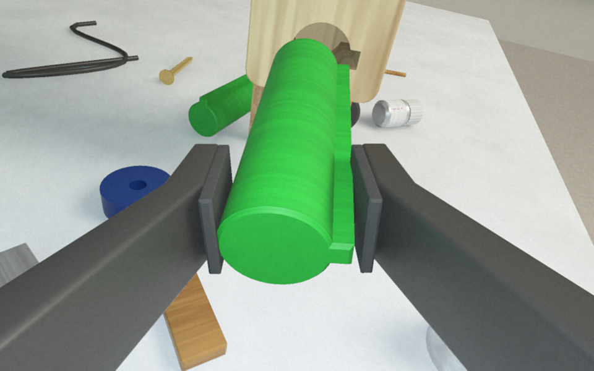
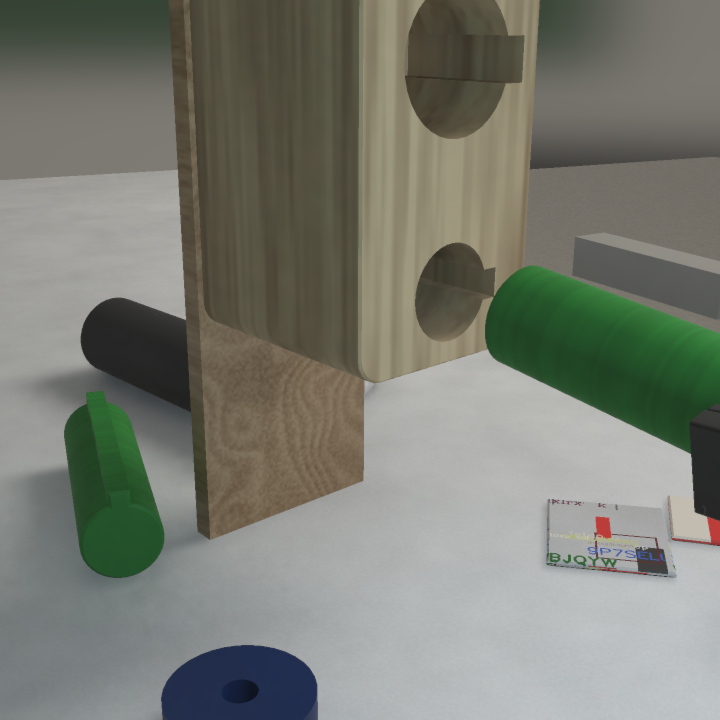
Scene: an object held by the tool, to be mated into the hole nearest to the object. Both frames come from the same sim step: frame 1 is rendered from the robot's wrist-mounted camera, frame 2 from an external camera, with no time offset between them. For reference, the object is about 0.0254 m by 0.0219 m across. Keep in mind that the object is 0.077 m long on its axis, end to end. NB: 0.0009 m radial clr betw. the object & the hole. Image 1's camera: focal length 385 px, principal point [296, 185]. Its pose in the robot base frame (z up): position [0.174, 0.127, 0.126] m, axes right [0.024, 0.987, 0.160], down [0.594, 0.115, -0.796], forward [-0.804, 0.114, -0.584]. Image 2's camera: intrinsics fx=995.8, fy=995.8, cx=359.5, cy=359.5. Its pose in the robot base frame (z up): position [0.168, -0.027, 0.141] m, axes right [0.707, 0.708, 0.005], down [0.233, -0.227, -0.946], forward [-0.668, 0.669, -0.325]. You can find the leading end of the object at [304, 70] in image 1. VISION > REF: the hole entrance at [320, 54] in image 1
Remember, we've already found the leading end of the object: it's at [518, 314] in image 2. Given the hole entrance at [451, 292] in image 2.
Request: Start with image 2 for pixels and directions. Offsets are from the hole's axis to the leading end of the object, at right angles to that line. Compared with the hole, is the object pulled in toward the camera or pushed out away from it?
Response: Pulled in
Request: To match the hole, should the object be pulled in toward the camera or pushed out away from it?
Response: Pushed out
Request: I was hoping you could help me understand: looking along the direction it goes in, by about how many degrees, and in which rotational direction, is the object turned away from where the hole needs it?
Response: 9° counterclockwise
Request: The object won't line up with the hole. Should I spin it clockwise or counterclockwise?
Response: Spin it 9° clockwise.
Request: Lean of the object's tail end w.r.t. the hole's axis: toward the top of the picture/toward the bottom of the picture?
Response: Down
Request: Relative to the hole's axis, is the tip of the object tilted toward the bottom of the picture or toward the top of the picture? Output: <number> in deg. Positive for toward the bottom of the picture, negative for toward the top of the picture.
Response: -6
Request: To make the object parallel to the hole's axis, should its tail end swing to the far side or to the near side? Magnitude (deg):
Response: 0 degrees
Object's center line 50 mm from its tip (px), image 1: [289, 161]
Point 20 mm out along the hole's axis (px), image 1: [320, 72]
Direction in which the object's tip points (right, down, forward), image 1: [0.09, -0.66, 0.75]
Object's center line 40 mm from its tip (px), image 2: [679, 382]
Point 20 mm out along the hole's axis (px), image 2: [517, 310]
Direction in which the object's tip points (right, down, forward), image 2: [-0.63, -0.35, 0.69]
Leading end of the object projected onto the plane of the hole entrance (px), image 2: [433, 290]
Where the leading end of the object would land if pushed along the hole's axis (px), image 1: [306, 47]
